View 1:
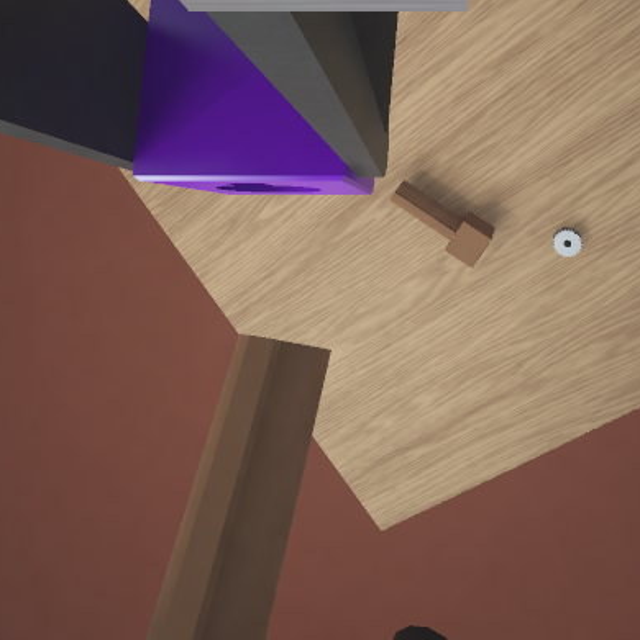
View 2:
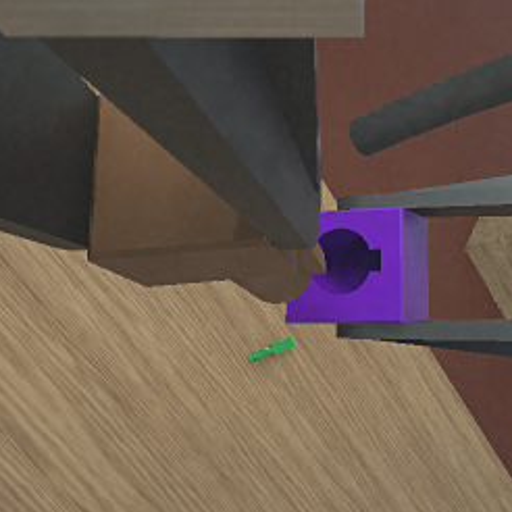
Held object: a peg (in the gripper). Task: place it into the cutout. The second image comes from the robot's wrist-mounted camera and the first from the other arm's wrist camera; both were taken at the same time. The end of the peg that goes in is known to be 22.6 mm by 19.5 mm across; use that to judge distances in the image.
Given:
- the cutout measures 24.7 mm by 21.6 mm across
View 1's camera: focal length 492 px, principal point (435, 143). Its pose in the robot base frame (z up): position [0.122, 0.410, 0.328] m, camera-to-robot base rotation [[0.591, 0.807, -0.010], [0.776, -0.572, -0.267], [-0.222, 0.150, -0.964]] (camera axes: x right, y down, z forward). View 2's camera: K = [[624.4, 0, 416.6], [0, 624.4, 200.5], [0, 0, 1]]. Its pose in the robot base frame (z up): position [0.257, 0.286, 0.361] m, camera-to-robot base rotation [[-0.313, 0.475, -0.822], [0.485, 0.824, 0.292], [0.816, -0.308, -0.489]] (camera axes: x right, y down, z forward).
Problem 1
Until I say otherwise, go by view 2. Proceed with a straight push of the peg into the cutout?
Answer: Not yet. Tilt the peg's rear end 11° down in the image and 15° farther from the camera, pivoting on its tip. Roll it 6° clockwise, as seen from its rear end. Shift the peg 0.41 cm up in the image and 0.49 cm closer to the camera. Then slide it straight in.
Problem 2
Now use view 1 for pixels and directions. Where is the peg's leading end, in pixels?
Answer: (286, 342)
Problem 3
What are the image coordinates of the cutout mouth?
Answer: (270, 189)
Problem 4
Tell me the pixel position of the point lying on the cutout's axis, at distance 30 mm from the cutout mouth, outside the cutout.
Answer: (262, 336)
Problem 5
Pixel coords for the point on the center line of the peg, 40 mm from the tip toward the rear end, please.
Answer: (222, 579)
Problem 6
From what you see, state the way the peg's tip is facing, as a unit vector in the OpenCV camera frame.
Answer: [0.15, -0.89, 0.43]
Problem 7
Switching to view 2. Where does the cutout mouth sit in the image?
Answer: (339, 261)
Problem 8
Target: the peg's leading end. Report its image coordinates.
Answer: (278, 268)
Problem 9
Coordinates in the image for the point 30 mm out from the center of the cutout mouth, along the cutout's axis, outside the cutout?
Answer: (300, 255)
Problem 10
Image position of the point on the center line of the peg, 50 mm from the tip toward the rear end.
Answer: (230, 218)
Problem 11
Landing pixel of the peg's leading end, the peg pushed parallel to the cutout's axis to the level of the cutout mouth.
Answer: (324, 272)
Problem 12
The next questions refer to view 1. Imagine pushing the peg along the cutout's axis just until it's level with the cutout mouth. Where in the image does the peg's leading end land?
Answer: (293, 191)
